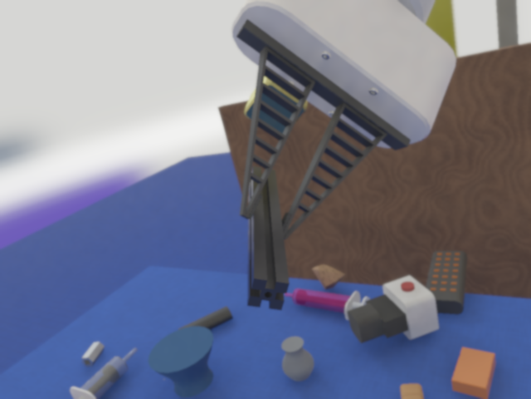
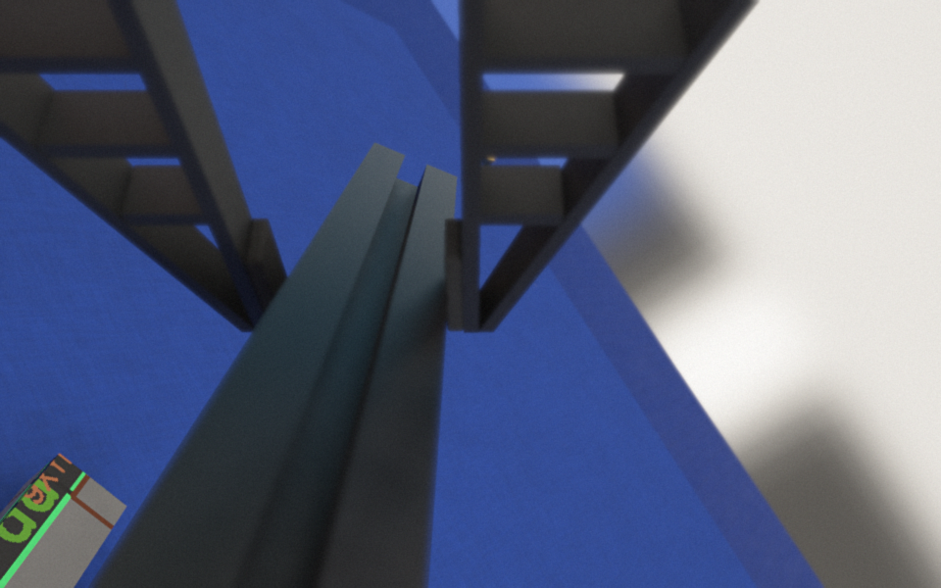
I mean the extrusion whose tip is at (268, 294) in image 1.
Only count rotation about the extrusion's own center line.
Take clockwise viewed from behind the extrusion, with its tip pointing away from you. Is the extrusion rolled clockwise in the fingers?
yes
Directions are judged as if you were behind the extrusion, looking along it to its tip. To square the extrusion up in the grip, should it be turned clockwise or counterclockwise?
counterclockwise
